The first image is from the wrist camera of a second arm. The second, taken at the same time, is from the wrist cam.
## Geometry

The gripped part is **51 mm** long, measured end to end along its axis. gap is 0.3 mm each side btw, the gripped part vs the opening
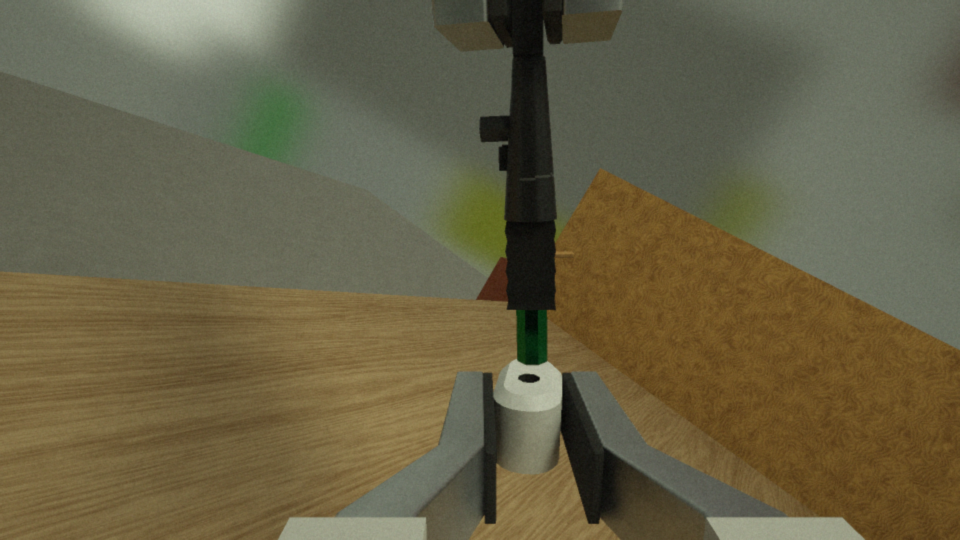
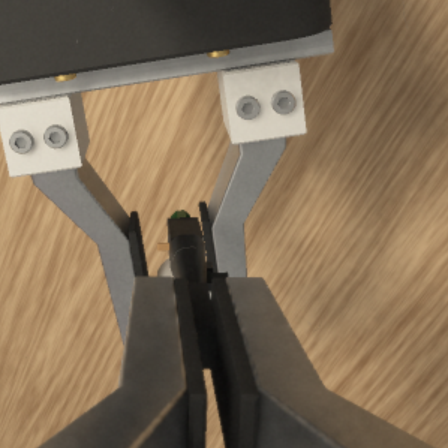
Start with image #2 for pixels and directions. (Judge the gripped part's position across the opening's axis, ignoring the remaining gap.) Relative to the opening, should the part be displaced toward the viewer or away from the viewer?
Away from the viewer
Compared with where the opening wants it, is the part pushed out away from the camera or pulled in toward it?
Pulled in
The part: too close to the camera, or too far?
Too close
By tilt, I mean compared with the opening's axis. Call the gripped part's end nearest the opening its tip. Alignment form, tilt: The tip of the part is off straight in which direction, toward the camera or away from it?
The tip is off straight by 1.8° away from the camera.
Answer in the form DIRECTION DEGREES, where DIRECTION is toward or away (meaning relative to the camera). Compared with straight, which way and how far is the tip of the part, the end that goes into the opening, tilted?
away 1.8
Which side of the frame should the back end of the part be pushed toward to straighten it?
Left
